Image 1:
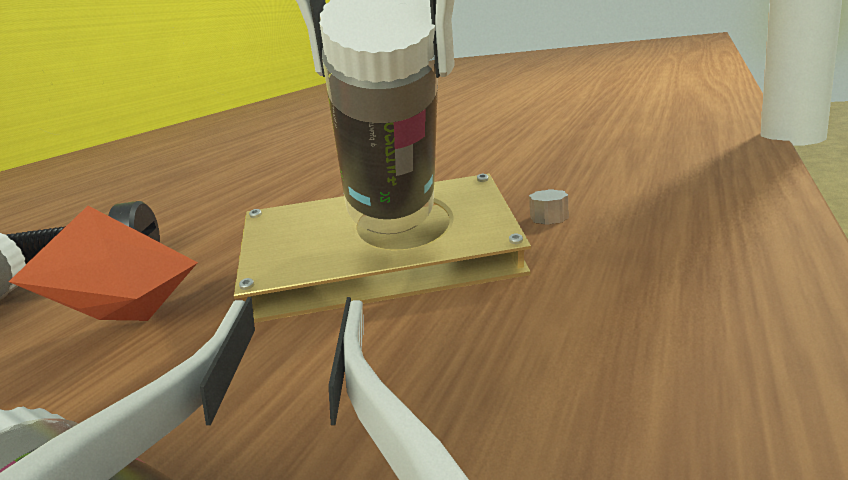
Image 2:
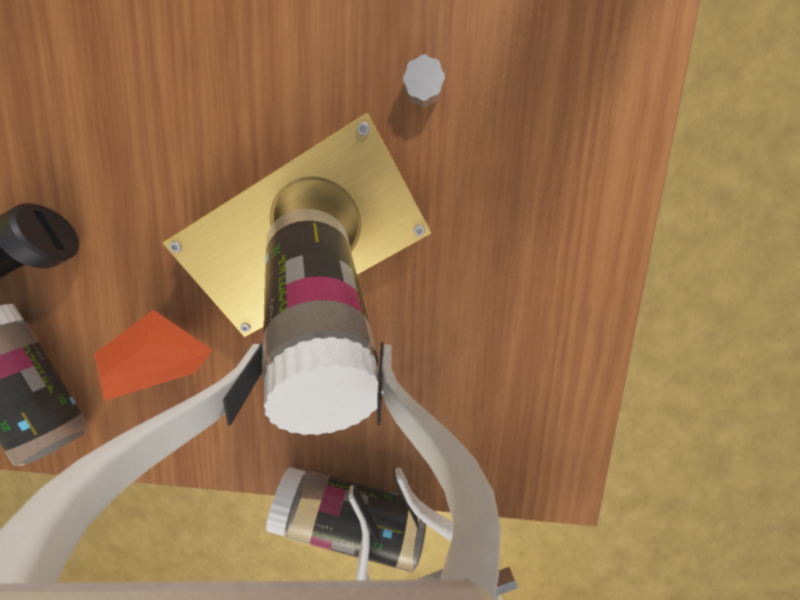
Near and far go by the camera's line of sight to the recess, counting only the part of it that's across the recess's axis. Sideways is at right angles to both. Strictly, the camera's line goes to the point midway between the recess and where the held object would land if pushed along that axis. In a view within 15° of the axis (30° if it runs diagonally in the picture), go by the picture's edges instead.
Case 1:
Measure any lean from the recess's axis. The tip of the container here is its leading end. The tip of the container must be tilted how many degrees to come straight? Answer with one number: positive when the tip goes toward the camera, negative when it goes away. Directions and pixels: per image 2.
-8°

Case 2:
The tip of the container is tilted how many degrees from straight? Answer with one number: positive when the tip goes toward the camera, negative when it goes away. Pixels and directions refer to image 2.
+8°

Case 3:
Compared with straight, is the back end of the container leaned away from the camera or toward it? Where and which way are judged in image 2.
Away from the camera

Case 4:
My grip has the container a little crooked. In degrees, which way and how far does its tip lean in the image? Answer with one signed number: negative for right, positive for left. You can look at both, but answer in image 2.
19°

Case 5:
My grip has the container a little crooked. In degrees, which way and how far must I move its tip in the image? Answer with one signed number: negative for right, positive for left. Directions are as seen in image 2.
-19°

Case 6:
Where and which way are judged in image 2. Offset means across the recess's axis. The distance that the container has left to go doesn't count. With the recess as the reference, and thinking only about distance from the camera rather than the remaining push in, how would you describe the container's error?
Further from the camera than the target
